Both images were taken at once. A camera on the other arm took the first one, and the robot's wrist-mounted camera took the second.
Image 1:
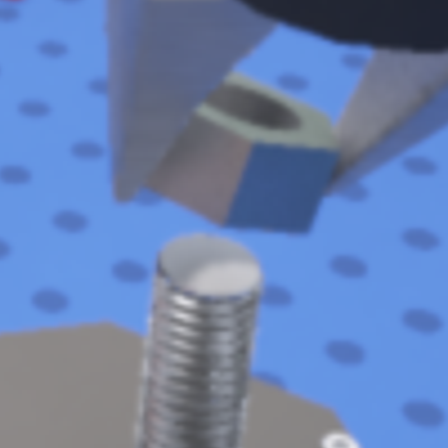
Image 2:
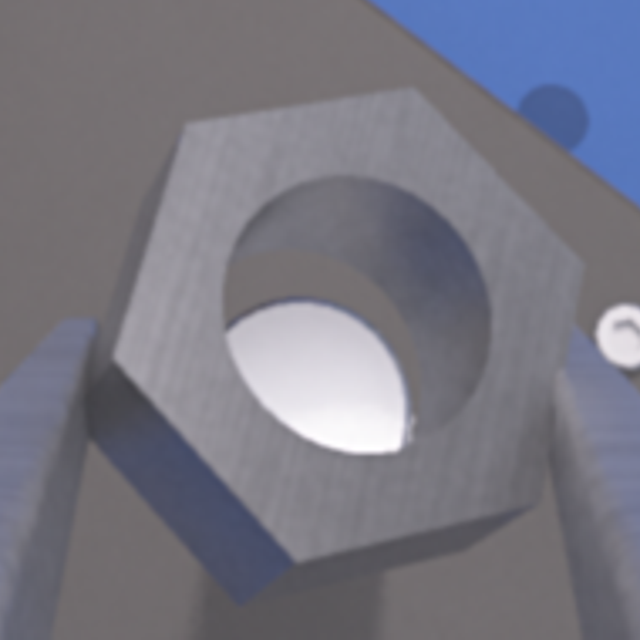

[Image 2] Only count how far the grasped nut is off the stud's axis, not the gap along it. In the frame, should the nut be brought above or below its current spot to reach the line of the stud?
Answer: Below
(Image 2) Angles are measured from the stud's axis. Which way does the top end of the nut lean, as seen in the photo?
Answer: Right
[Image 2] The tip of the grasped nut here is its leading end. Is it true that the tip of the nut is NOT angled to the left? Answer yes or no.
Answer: no
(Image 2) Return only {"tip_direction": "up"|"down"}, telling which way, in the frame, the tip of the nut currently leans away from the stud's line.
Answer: {"tip_direction": "down"}
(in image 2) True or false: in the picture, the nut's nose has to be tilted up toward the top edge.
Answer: True
